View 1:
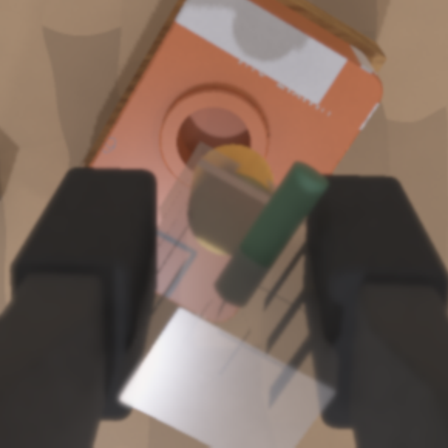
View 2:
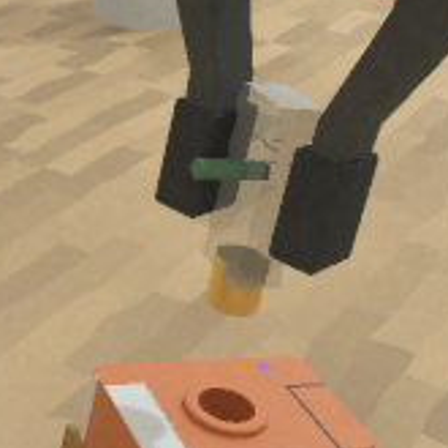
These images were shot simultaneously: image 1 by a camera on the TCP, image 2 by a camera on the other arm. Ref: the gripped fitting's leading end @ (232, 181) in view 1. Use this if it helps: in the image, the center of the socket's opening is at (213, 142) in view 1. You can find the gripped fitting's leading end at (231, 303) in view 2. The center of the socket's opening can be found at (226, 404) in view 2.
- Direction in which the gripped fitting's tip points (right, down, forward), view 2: [-0.21, 0.91, 0.36]
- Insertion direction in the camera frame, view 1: [0.04, -0.25, 0.97]
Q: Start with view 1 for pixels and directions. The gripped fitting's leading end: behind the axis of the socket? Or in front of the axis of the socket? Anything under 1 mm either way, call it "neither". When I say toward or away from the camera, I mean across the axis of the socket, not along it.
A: In front
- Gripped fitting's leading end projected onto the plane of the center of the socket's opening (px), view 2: (204, 401)
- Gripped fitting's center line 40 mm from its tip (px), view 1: (228, 364)
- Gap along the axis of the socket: 23 mm
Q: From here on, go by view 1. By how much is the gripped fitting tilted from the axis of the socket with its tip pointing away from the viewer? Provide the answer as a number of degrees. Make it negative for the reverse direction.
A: 0.3
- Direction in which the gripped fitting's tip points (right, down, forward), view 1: [0.02, -0.25, 0.97]
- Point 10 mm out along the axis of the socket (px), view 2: (238, 364)
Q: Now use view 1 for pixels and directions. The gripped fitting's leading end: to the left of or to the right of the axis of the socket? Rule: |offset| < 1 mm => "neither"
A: Right
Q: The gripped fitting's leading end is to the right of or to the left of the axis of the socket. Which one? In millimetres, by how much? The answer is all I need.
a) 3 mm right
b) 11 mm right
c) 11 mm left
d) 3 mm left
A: a
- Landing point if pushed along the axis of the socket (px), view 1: (236, 127)
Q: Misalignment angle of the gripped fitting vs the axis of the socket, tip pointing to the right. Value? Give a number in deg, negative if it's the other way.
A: -0.8
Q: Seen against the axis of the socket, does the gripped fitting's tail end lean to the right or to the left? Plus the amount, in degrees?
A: Right, 0.8°
